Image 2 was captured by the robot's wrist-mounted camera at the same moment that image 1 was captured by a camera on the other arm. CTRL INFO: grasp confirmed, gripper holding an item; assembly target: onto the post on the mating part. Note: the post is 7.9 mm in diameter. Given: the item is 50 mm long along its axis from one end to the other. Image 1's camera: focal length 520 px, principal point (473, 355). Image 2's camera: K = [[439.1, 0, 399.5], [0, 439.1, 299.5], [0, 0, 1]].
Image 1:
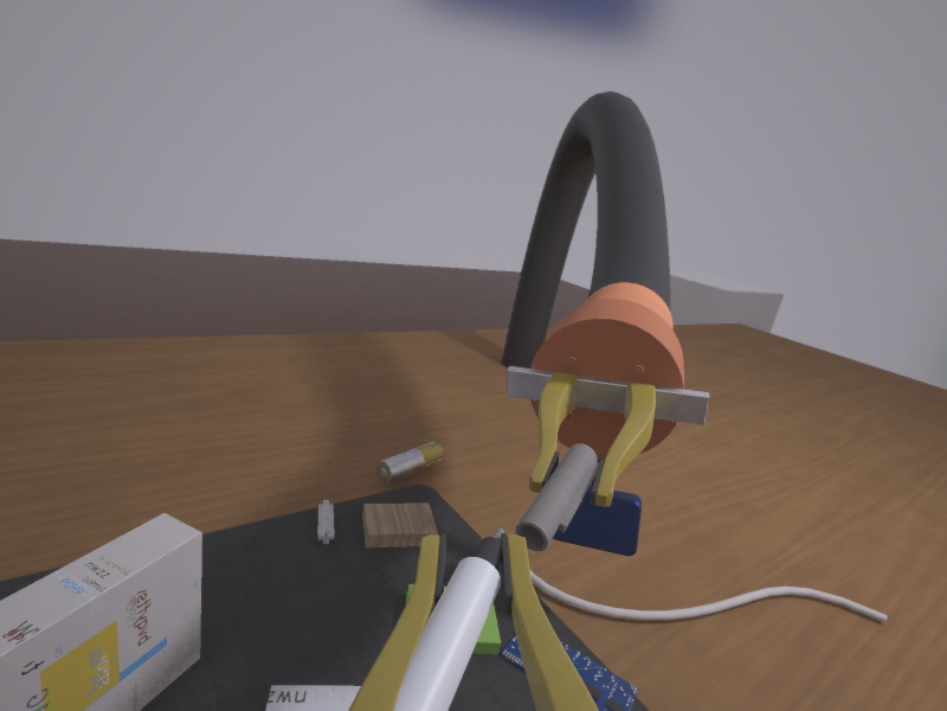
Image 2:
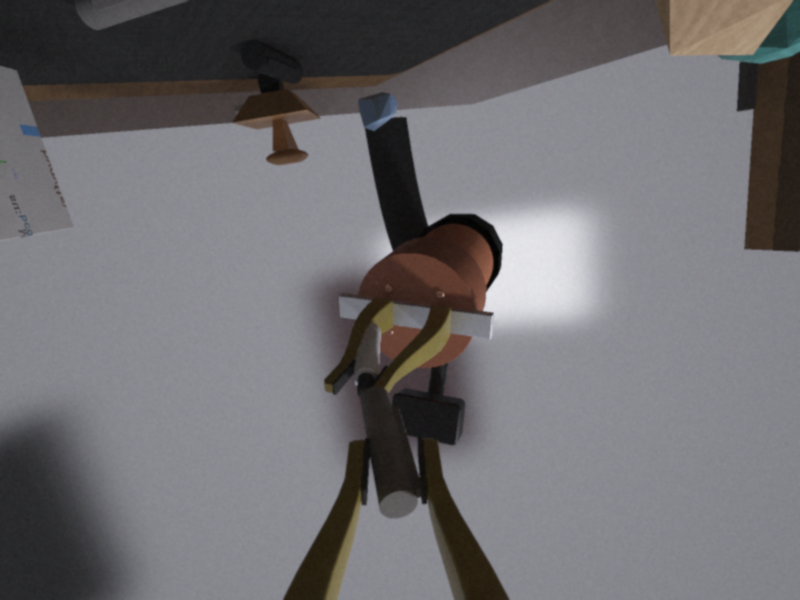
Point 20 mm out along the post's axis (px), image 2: (360, 431)

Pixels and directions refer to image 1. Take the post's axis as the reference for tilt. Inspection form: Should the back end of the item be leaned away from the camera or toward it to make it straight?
The back end should be leaned 7° away from the camera.
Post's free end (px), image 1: (500, 531)
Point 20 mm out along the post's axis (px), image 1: (518, 493)
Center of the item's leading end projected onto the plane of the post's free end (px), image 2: (375, 376)
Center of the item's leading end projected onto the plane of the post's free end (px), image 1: (517, 570)
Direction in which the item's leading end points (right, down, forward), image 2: [-0.19, -0.44, 0.88]
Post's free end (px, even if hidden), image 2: (363, 401)
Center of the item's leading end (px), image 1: (530, 537)

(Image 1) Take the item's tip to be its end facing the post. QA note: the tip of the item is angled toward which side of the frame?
Left

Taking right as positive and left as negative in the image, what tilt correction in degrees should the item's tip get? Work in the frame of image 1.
8°

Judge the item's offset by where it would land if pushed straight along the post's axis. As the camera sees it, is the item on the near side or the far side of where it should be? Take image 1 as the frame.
the far side

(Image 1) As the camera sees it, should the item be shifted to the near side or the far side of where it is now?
the near side
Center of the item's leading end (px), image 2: (374, 397)
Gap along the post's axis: 16 mm
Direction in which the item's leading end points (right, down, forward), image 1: [-0.50, 0.38, -0.78]
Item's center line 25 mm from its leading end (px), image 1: (559, 492)
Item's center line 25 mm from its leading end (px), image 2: (385, 443)
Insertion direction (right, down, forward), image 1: [-0.35, 0.33, -0.88]

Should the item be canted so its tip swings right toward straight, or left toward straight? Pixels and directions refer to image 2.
Right

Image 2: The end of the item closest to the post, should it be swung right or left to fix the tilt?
It should be swung right.
